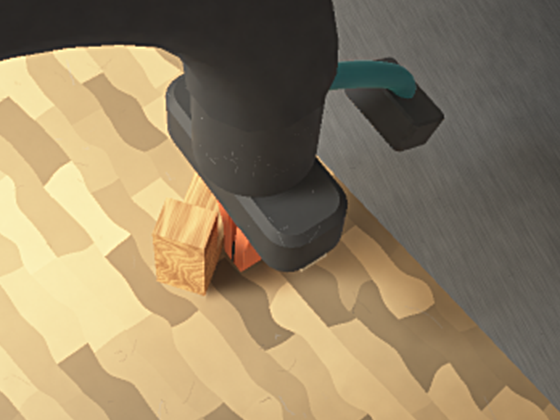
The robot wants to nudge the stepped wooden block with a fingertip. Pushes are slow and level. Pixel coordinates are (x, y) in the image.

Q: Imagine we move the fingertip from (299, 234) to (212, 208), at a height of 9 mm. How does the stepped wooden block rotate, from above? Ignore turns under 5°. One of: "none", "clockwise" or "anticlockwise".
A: anticlockwise
